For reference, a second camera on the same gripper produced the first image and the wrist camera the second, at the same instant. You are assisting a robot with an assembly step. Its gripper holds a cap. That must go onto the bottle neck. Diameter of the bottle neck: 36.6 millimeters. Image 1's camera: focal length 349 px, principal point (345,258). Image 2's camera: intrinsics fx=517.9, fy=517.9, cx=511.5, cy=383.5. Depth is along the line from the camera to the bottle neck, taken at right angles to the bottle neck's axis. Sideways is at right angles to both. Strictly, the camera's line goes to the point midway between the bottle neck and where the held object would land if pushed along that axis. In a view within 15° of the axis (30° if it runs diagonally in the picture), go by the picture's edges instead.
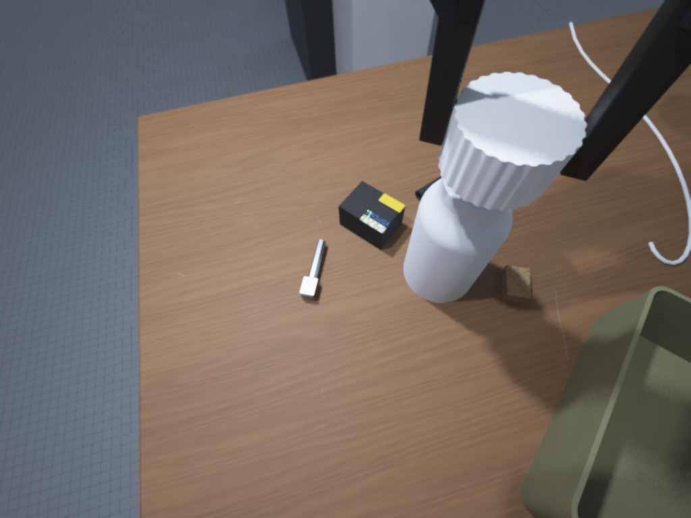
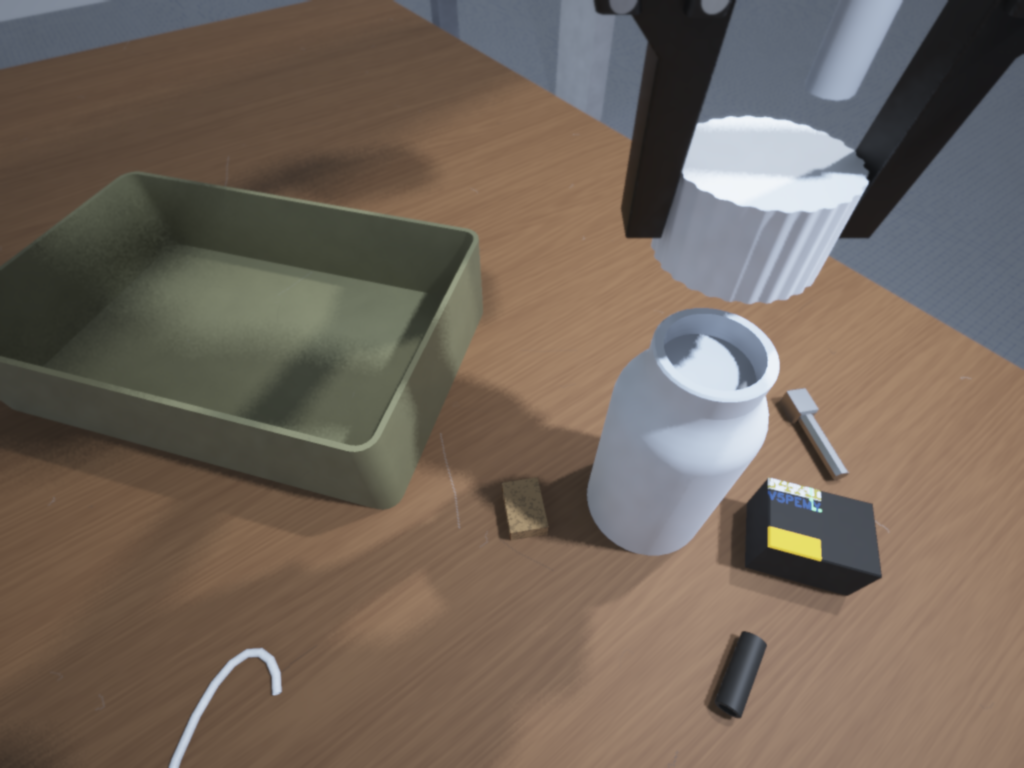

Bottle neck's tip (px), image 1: (480,179)
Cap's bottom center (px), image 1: (492,165)
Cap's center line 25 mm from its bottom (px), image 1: (518,116)
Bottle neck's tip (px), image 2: (715,350)
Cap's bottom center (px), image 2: (732,249)
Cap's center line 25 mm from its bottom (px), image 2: (765,161)
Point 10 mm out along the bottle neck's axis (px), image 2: (726,326)
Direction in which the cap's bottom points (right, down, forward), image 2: [0.02, 0.63, 0.78]
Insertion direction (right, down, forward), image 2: [0.00, 0.60, 0.80]
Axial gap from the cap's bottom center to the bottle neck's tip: 25 mm
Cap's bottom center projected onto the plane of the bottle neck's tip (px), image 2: (705,314)
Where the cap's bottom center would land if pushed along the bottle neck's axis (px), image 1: (474,202)
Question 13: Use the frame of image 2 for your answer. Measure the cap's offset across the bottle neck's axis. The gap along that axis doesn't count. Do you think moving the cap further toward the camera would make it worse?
No
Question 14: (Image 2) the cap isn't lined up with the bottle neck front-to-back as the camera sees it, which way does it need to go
forward, toward the camera
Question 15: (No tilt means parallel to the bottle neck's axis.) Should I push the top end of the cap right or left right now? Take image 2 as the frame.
Right
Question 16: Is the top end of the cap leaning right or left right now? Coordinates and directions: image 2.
Left
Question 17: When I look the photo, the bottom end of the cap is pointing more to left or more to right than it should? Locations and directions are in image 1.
left
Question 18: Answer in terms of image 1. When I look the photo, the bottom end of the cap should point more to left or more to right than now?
right
